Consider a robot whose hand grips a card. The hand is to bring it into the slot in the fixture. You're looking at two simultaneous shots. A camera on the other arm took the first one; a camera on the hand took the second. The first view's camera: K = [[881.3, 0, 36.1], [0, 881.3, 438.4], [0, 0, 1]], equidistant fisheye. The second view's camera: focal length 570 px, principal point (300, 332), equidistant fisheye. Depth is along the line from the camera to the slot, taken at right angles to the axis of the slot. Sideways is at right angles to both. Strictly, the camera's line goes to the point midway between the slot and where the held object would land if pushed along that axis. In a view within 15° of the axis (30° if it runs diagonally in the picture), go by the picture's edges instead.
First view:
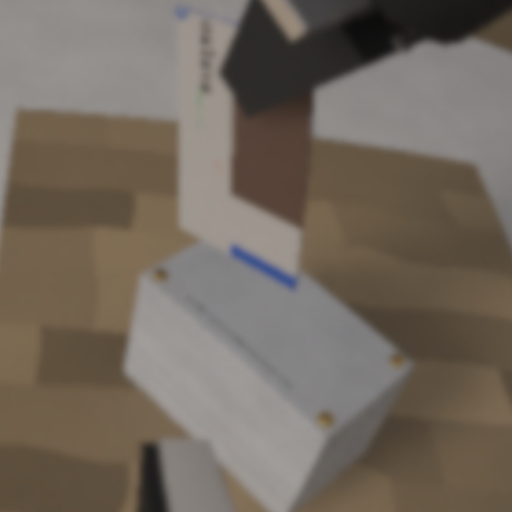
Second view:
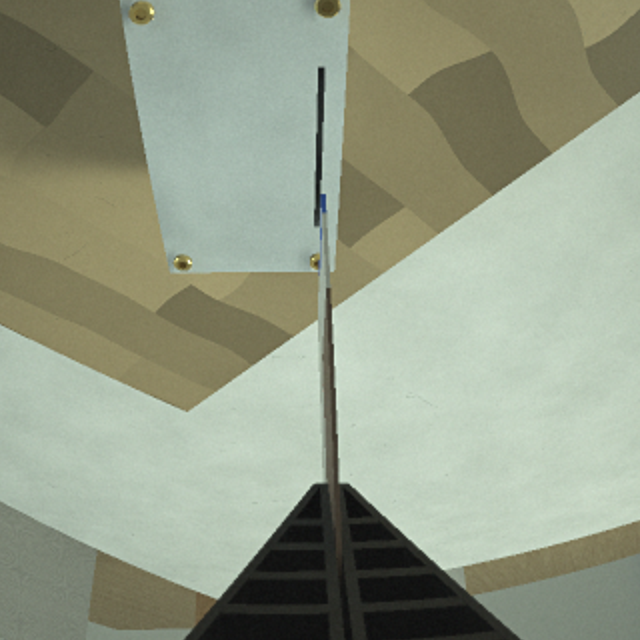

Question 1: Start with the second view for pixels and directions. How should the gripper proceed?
Swing the card's back end 11° toward the viewer, pivoting on its tip. Move the card 1.2 mm to the right and 11.8 mm toward the viewer. Then push it straight in.
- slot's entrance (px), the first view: (238, 341)
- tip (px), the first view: (235, 256)
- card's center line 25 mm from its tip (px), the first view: (238, 196)
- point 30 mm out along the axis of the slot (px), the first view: (256, 285)
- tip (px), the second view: (321, 264)
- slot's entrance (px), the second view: (319, 153)
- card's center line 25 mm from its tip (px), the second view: (324, 352)
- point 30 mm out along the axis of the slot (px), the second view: (323, 218)
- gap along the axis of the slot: 34.2 mm
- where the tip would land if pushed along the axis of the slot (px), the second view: (317, 186)
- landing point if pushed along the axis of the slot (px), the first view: (217, 321)

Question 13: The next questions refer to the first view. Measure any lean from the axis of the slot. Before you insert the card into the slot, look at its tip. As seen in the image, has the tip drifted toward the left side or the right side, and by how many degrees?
The right side, 10 degrees
